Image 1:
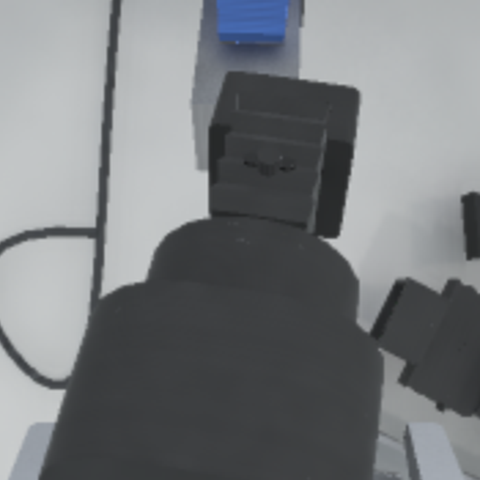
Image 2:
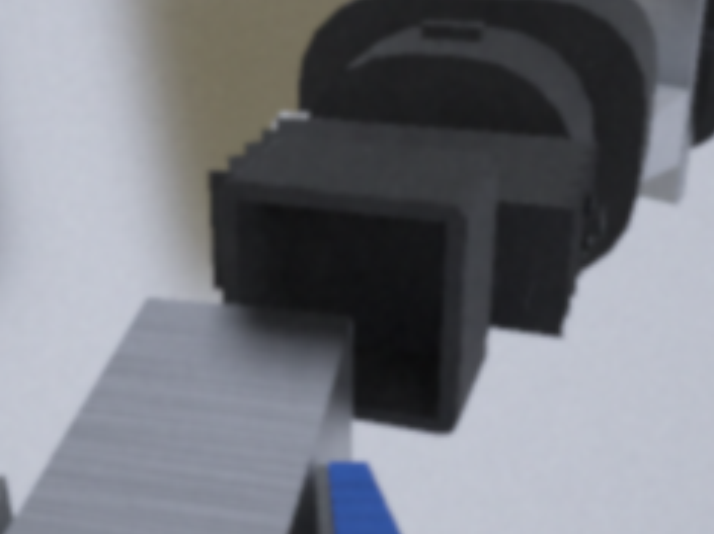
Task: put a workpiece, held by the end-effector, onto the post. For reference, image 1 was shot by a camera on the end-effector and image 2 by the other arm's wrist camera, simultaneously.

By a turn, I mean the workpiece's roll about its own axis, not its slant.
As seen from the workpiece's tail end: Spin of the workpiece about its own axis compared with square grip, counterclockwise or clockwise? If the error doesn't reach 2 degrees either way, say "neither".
neither
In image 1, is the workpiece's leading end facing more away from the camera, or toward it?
away
